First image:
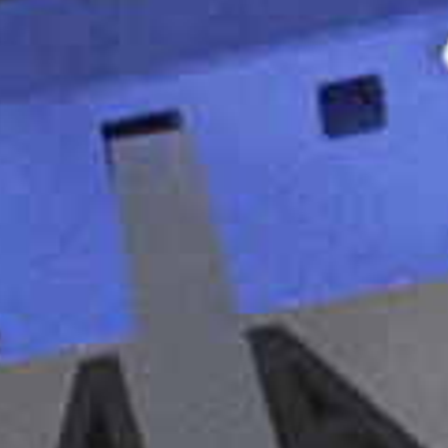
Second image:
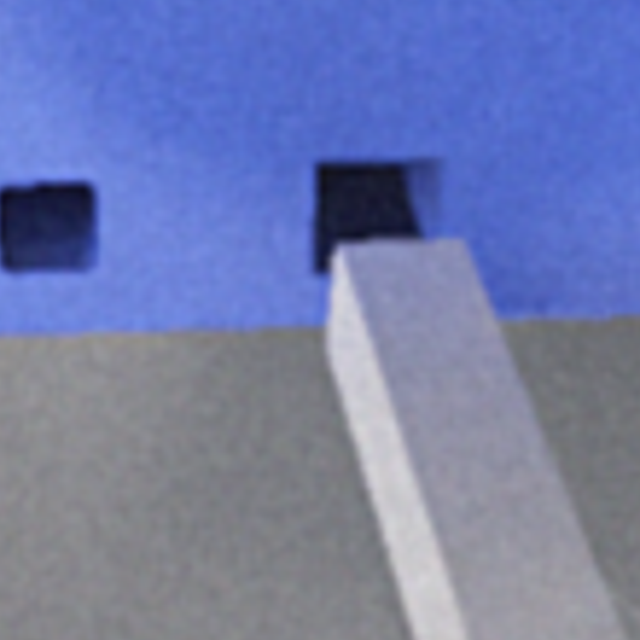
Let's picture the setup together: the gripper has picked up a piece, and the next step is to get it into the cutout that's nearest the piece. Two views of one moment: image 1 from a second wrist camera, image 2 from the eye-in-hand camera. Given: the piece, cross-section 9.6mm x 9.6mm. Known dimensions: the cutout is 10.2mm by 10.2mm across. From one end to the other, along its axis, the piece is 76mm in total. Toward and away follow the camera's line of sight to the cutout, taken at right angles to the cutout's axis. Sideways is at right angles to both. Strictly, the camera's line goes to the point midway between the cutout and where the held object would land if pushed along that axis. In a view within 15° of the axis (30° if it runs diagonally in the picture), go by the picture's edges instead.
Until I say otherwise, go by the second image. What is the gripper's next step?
Tilt the piece's tail end 8° toward the viewer, pivoting on its tip. Shift the piece 1 mm to the right and 2 mm toward the viewer. Then slide it straight in.
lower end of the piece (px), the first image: (154, 171)
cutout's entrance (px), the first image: (146, 150)
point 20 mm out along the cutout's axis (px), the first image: (171, 226)
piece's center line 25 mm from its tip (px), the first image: (171, 255)
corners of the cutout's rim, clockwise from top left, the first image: (99, 123), (179, 106), (192, 176), (114, 192)
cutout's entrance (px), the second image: (376, 217)
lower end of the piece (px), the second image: (394, 293)
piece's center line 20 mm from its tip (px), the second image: (453, 461)
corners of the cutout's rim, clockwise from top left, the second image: (314, 161), (444, 157), (437, 272), (310, 276)
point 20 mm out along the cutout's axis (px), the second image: (418, 344)
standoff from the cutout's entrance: 9 mm
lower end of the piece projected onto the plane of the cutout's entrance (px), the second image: (376, 237)
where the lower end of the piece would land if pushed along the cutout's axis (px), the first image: (143, 138)

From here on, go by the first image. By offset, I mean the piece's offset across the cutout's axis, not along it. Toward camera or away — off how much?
2 mm toward the camera.
